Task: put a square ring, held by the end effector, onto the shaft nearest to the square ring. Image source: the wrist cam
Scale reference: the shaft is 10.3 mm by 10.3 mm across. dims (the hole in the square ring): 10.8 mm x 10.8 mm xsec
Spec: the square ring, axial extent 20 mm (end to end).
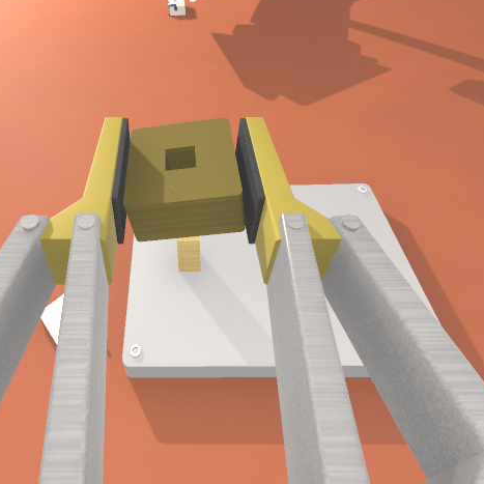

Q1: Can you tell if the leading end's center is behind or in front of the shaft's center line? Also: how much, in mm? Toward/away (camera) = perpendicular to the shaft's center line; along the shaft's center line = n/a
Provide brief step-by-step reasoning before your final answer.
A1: Leading end at (187, 194), shaft at (188, 230)
Gap along the axis ≈ 32.4 mm
Pushed straight on, it lands at (189, 242)
Its miss has a component of 11.9 px toward the viewer
Scale that way ≈ 1.96 px/mm
Offset = 11.9 / 1.96 = 6.1 mm
Final answer: in front, 6.1 mm
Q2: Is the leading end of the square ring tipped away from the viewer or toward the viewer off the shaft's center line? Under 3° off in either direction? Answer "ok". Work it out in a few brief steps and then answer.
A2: If it were straight, the square ring would be seen about 40° from end-on
It's seen about 40° from end-on
Its back end leans 40 - 40 = 0°
Final answer: ok
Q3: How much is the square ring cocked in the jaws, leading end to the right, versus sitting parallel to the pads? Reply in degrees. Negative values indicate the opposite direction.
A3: 10
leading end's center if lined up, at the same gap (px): (186, 182)
